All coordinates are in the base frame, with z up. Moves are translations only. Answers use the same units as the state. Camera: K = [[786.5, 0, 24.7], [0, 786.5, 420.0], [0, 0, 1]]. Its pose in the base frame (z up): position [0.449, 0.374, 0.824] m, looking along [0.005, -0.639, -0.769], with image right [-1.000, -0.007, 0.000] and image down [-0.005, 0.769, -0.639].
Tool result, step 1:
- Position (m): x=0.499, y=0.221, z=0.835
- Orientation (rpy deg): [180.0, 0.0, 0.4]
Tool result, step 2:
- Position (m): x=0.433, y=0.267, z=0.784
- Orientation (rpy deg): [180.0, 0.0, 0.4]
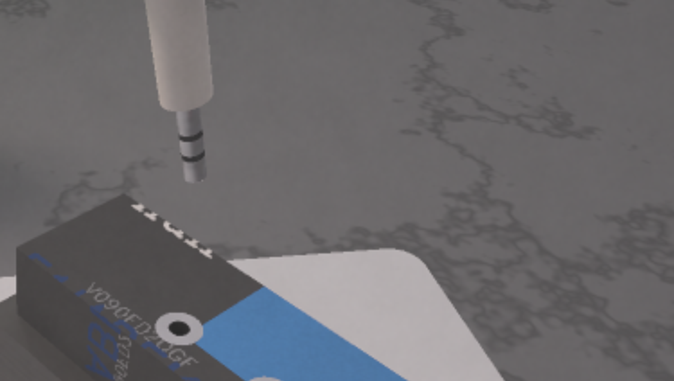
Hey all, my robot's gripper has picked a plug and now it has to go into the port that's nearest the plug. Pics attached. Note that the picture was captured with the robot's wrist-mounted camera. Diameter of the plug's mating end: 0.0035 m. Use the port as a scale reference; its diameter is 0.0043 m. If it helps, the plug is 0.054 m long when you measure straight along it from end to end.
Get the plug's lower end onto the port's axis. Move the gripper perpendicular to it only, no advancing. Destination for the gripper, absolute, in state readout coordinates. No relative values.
x=0.430, y=0.264, z=0.784

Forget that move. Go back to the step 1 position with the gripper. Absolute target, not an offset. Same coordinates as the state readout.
x=0.499, y=0.221, z=0.835
